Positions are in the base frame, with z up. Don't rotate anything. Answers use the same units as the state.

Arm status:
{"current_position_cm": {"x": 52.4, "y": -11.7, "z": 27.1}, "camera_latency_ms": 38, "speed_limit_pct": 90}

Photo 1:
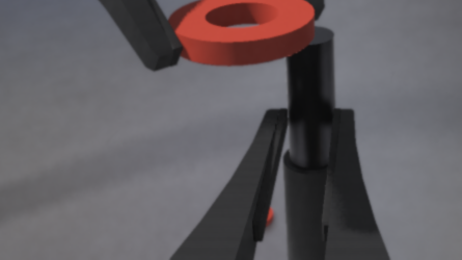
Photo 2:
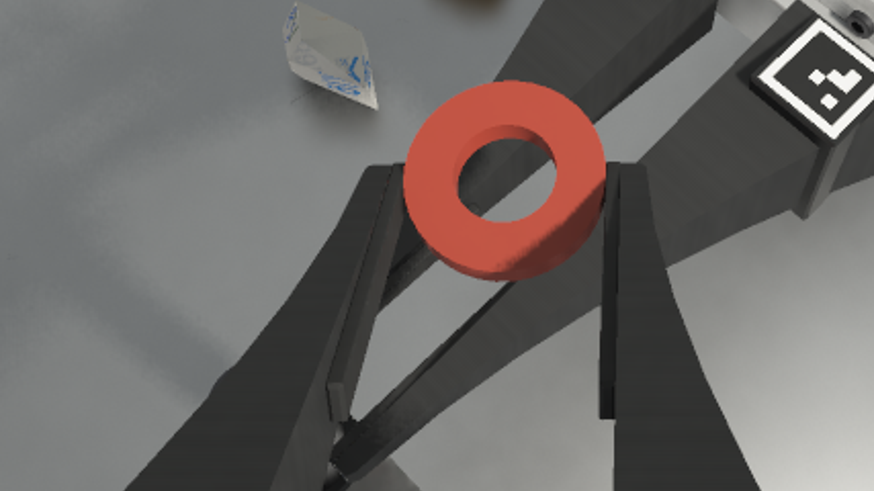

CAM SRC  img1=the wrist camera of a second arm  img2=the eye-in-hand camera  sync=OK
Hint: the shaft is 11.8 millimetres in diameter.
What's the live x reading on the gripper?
52.4
